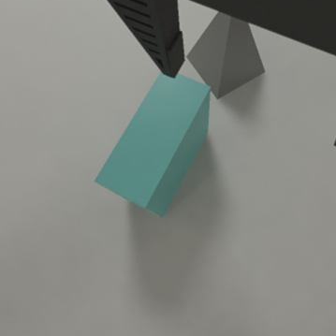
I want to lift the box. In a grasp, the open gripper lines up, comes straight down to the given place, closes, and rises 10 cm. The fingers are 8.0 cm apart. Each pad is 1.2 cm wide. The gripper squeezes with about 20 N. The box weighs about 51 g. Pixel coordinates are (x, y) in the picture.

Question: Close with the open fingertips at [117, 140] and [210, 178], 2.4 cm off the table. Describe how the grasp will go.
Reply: It's held firmly, and lifts cleanly.
